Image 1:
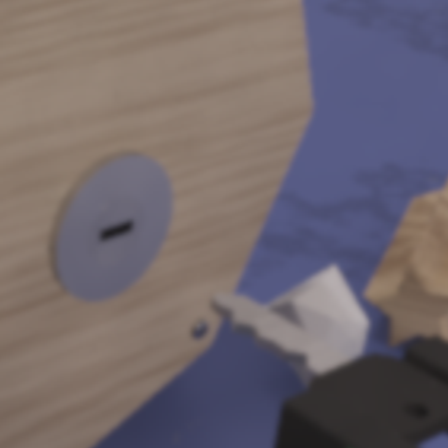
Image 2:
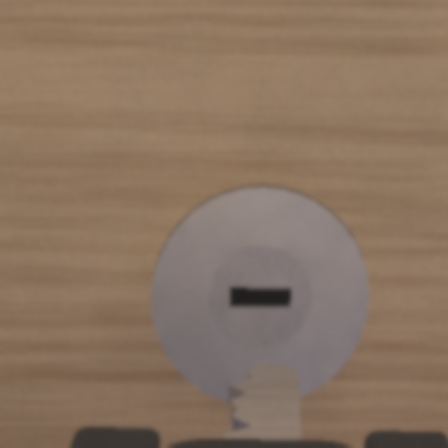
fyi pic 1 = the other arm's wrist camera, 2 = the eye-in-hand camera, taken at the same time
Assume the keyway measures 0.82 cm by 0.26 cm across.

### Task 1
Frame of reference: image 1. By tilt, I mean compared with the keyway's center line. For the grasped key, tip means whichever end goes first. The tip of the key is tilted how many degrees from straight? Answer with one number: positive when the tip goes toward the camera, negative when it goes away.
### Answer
-2°
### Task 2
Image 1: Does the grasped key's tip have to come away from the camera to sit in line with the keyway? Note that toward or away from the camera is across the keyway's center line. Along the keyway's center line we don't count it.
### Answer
no
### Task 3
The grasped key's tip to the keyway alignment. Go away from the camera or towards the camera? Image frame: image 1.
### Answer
towards
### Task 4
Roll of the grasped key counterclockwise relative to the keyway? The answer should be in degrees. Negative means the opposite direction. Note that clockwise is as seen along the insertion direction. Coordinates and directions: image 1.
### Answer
0
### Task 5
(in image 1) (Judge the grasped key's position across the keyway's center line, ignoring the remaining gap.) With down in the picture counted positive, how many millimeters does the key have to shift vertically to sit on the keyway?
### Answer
-1.7 mm
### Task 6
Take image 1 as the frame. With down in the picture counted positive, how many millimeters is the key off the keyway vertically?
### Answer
1.7 mm
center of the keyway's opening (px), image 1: (116, 230)
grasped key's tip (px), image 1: (215, 300)
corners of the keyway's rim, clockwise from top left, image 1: (100, 230), (133, 219), (132, 231), (99, 242)
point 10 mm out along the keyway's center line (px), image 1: (151, 251)
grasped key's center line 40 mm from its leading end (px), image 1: (388, 403)
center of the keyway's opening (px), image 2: (260, 297)
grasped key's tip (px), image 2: (264, 373)
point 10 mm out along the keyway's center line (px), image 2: (262, 317)
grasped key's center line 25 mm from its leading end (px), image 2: (262, 441)
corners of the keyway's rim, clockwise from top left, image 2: (229, 287), (291, 287), (290, 306), (229, 306)
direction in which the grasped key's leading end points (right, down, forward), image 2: [-0.04, 0.04, 1.00]
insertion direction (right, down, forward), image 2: [-0.07, 0.02, 1.00]
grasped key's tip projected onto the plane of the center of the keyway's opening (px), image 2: (259, 312)
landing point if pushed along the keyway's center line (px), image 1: (115, 240)
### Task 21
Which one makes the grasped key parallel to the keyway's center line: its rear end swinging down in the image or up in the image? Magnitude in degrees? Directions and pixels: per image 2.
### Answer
down, 1 deg
